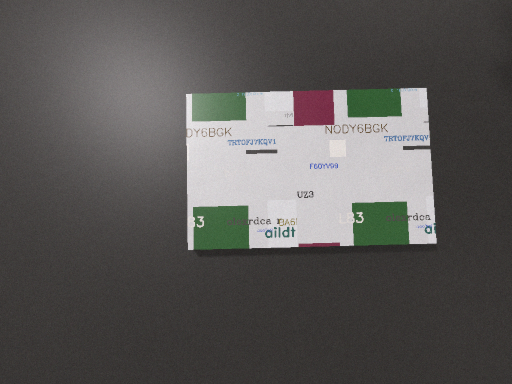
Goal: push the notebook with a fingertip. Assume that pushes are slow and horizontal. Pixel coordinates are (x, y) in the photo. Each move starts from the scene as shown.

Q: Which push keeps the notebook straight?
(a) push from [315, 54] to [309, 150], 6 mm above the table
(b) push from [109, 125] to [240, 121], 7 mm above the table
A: (a)

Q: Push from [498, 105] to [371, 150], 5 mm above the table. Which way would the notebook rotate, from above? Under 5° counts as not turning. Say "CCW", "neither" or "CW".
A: neither

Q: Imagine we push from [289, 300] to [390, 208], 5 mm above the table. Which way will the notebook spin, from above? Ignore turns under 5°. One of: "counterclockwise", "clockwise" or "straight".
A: counterclockwise

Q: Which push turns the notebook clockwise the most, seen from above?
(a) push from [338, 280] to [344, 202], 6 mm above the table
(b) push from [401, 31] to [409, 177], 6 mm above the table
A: (b)

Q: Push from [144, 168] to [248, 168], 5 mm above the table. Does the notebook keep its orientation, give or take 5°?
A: Yes

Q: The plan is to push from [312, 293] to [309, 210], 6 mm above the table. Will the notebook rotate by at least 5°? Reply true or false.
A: false
